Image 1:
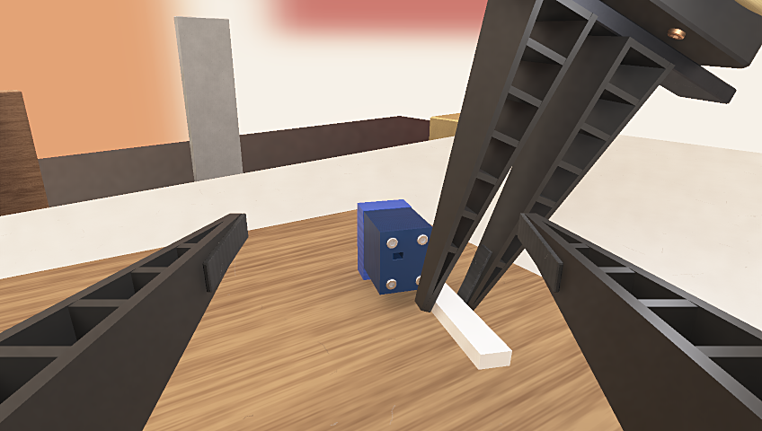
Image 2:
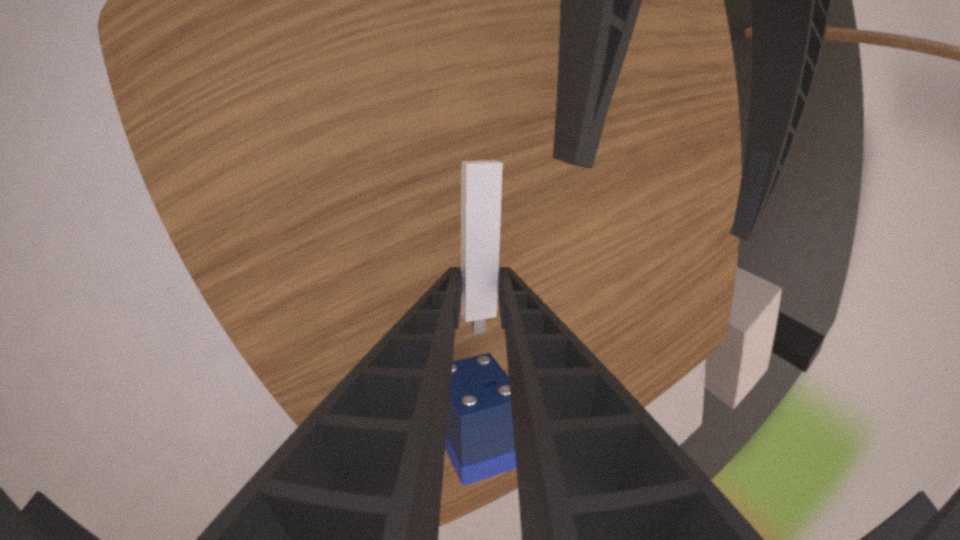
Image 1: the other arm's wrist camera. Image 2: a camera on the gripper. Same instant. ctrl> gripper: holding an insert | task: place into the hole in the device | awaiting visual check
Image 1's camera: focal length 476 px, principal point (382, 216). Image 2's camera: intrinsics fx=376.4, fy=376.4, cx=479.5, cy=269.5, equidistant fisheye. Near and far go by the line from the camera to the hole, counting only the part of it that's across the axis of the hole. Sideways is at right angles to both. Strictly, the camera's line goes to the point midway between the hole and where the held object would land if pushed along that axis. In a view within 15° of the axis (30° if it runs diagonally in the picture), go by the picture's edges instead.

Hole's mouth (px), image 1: (398, 256)
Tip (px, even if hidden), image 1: (425, 281)
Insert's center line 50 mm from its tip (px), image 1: (480, 343)
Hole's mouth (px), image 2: (489, 383)
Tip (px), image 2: (478, 331)
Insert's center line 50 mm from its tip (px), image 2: (481, 194)
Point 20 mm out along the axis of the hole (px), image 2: (490, 341)
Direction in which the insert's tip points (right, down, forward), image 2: [-0.02, 0.91, 0.42]
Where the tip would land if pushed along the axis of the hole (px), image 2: (478, 383)
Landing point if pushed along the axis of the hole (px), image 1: (406, 258)

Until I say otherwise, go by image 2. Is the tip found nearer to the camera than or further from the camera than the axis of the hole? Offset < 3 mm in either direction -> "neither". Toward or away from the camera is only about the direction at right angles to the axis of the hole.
neither

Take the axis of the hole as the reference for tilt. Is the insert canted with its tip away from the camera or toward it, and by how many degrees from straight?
Tip away from the camera, 2°

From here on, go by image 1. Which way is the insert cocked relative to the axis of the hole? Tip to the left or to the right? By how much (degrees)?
Left, 1°
